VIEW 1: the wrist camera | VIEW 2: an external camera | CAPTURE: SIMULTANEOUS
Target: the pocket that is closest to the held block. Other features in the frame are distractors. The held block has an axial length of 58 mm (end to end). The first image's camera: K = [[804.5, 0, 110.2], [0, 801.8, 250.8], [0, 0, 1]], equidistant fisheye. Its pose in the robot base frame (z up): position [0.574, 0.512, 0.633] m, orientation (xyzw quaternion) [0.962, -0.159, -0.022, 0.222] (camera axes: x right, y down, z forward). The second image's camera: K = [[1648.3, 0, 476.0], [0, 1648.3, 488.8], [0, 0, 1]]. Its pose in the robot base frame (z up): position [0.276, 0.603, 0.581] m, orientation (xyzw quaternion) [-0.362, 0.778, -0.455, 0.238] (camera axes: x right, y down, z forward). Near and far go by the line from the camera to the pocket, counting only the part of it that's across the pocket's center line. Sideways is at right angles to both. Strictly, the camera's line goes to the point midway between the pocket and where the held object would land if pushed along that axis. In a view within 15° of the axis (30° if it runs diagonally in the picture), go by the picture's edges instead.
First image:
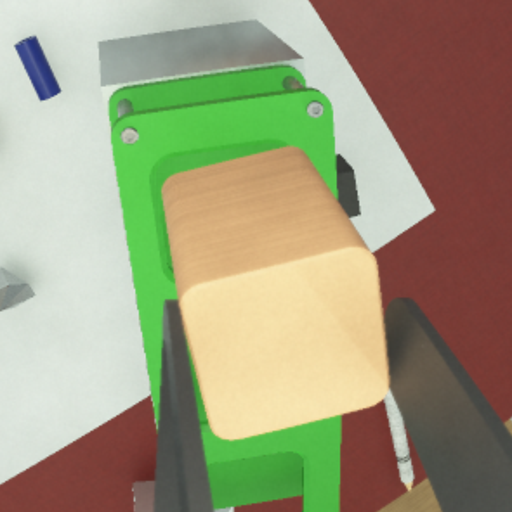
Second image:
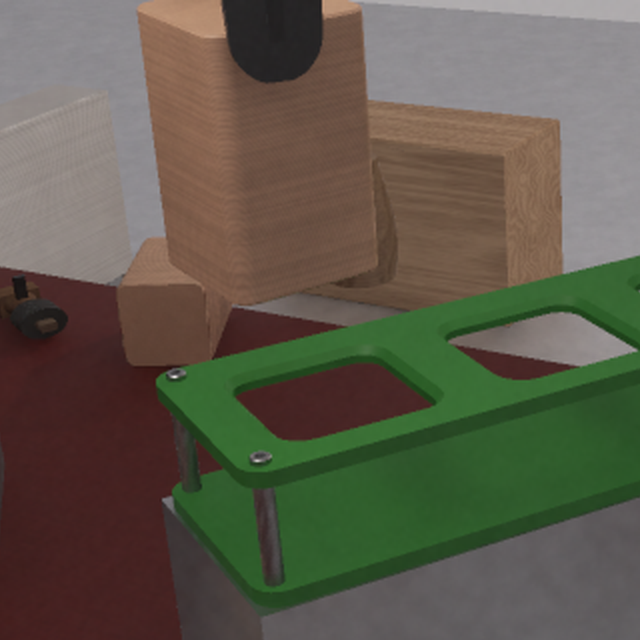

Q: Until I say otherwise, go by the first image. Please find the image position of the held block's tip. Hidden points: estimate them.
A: (246, 226)
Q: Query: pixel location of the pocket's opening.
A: (228, 214)
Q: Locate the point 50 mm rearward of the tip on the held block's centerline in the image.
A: (283, 329)
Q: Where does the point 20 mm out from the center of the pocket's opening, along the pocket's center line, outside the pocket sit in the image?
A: (240, 243)
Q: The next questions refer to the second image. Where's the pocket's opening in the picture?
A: (332, 389)
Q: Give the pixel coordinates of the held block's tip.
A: (273, 264)
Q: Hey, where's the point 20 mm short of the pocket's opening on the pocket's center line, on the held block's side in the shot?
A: (325, 312)
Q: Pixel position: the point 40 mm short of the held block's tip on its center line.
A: (256, 90)
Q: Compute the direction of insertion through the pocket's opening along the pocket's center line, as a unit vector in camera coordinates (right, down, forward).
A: [0.04, 0.88, 0.47]
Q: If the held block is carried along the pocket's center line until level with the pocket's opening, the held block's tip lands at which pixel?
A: (287, 401)
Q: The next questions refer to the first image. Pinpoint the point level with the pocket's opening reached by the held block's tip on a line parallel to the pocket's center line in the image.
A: (225, 178)
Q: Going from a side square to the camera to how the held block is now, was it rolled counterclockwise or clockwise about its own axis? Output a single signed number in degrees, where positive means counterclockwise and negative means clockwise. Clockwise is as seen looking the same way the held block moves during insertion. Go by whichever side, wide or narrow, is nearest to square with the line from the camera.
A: -7.4
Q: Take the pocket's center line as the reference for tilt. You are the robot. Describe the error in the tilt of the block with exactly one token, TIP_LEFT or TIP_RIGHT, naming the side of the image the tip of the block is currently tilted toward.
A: TIP_RIGHT
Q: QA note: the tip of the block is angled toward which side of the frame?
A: Right
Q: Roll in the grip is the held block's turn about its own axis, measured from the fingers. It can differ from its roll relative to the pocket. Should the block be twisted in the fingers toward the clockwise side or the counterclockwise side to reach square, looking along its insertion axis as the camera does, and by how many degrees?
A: the clockwise side, 15.2 degrees
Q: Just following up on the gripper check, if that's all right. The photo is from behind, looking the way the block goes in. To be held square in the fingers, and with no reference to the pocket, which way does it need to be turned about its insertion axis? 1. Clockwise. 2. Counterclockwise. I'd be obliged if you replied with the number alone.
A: 1
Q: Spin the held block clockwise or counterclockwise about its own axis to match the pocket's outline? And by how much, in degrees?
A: clockwise, 6.4°
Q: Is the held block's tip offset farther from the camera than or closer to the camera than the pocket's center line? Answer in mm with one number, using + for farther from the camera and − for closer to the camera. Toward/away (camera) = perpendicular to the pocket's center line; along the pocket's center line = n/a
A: -11.3
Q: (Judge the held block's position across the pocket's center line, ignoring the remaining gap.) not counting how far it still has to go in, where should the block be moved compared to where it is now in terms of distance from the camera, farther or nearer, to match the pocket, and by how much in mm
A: farther, 11.3 mm
